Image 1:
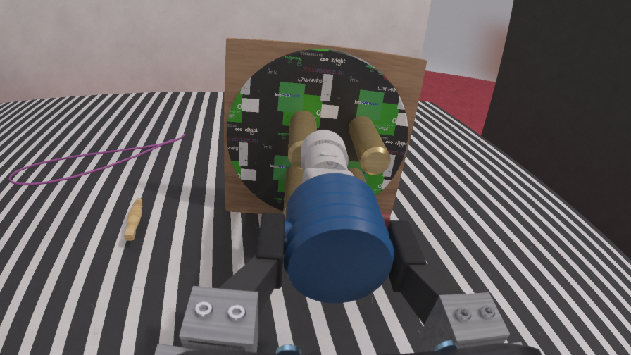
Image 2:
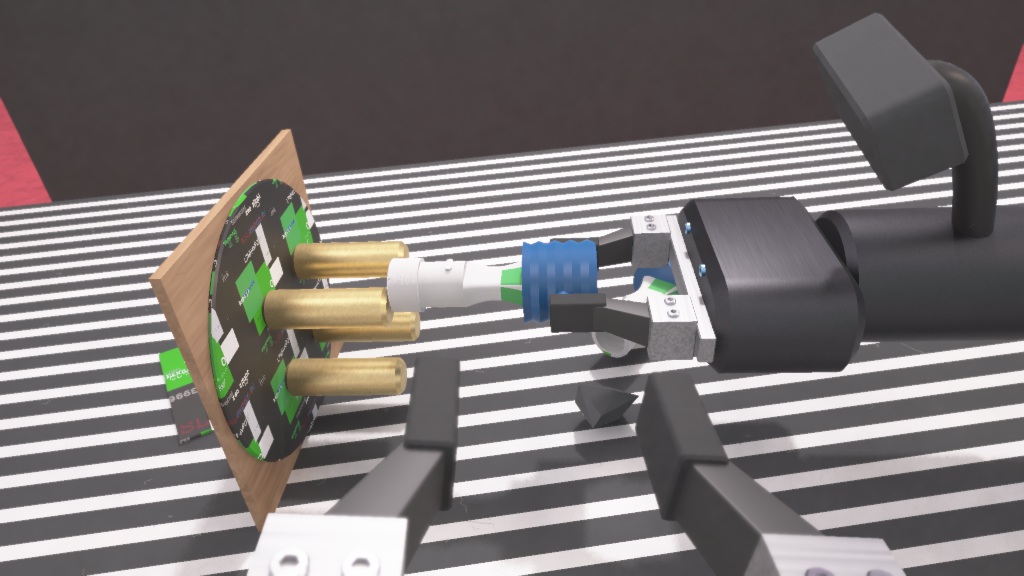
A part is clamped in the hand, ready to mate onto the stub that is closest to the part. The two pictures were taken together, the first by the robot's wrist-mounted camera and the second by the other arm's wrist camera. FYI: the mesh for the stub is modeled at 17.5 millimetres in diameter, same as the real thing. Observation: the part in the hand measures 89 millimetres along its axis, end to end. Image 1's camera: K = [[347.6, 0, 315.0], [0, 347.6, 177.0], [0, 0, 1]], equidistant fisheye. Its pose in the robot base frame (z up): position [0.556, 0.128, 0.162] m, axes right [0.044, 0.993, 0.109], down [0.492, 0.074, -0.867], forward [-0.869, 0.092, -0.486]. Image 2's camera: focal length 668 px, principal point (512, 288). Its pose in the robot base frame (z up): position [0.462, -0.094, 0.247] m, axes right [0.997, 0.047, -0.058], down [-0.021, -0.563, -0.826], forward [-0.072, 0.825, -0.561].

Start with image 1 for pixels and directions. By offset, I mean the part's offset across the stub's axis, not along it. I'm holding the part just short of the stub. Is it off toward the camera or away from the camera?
It's off toward the camera.
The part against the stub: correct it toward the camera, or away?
away
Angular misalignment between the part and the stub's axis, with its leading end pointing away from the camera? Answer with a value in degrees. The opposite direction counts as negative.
0
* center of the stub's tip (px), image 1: (304, 156)
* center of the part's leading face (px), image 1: (323, 150)
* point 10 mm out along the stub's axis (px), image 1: (304, 165)
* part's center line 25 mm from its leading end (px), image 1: (326, 173)
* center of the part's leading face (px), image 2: (393, 285)
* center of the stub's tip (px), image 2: (390, 307)
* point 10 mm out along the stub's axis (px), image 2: (412, 306)
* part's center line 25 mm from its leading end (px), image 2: (449, 284)
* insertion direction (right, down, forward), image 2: [-1.00, 0.02, 0.07]
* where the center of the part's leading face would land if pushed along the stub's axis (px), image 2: (392, 285)
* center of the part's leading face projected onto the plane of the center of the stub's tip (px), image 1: (323, 150)
